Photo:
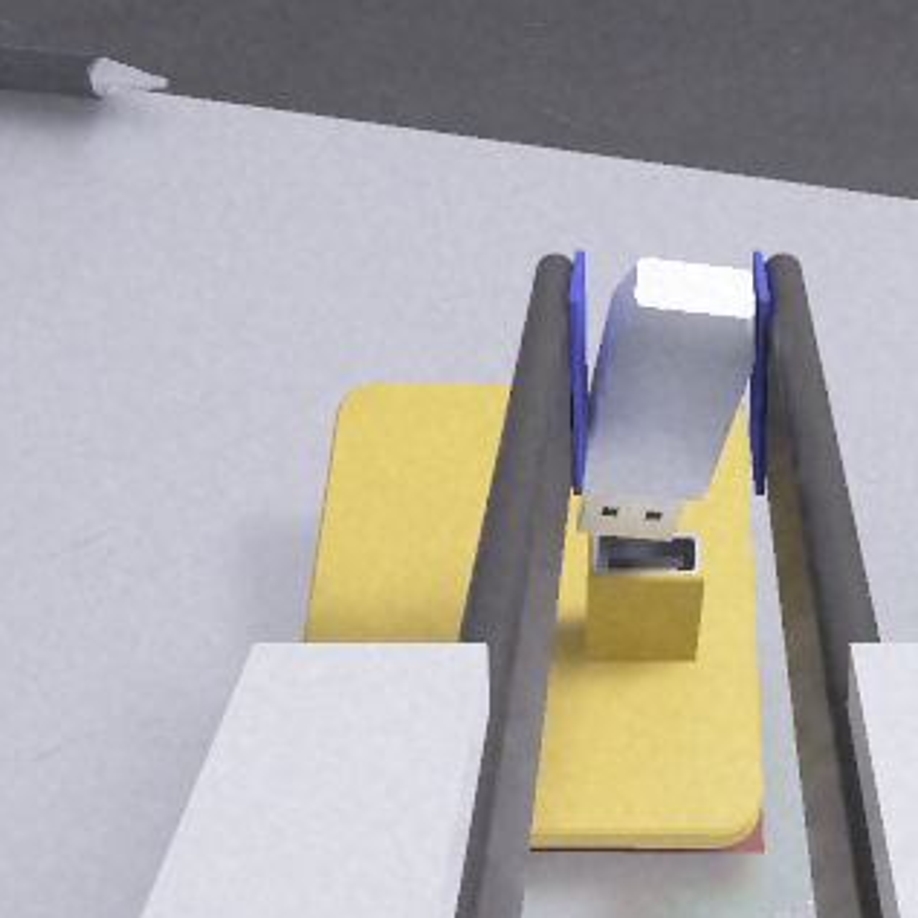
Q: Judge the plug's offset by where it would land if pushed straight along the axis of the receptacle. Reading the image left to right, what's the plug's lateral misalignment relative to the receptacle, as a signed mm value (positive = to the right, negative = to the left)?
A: -2.8 mm

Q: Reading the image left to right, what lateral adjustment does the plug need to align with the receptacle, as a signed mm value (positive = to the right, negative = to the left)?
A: +2.8 mm

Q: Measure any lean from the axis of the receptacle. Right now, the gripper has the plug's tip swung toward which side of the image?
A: Left

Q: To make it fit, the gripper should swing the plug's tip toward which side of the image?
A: Right
